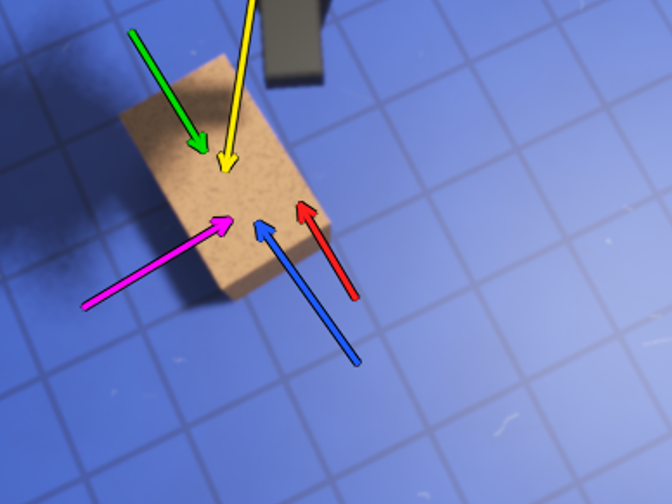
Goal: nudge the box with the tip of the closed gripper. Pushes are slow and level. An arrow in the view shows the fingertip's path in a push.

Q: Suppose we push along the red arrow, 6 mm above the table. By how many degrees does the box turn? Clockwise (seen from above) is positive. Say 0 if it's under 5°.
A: -18
